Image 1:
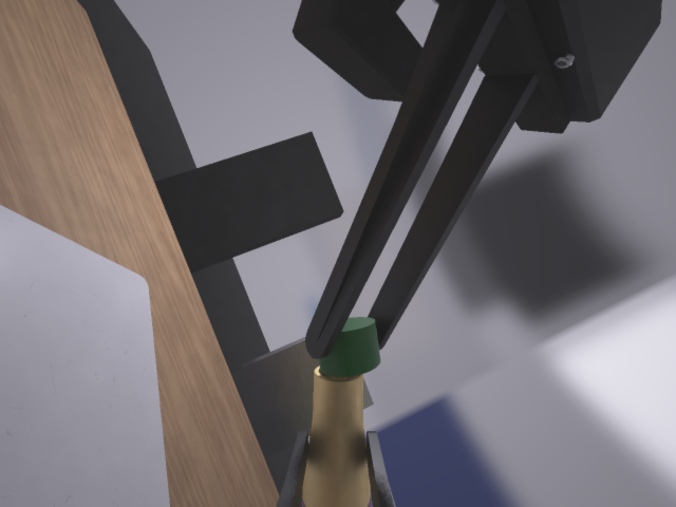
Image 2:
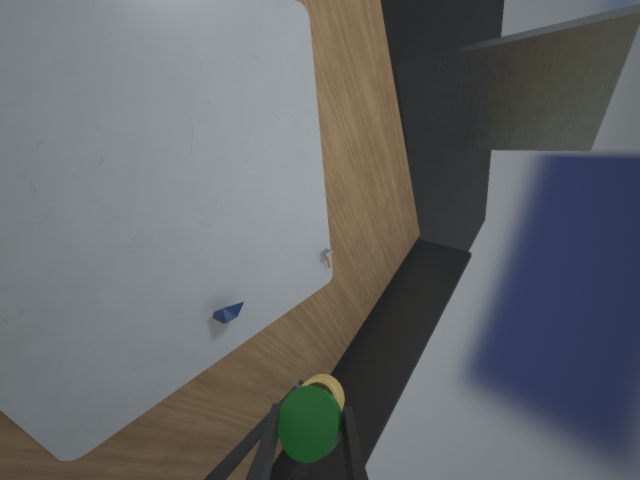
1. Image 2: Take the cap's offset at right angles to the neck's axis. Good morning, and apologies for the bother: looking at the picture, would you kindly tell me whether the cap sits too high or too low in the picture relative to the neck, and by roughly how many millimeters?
Too low, by 7 mm

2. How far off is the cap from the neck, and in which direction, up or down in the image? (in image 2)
7 mm down

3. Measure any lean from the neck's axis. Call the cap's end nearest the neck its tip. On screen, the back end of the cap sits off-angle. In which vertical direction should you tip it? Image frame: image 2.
Down

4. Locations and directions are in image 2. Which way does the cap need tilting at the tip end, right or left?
Left
